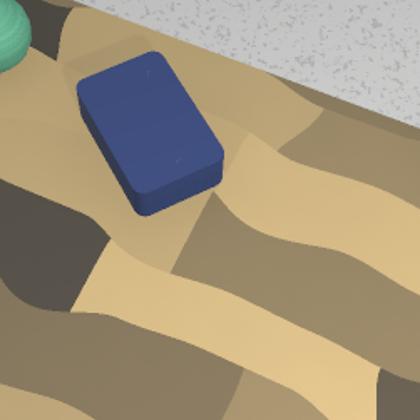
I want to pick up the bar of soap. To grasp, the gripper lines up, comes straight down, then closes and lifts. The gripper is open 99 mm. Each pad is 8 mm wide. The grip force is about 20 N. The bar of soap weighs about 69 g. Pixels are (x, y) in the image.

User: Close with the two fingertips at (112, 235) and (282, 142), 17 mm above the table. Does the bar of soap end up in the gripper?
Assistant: No
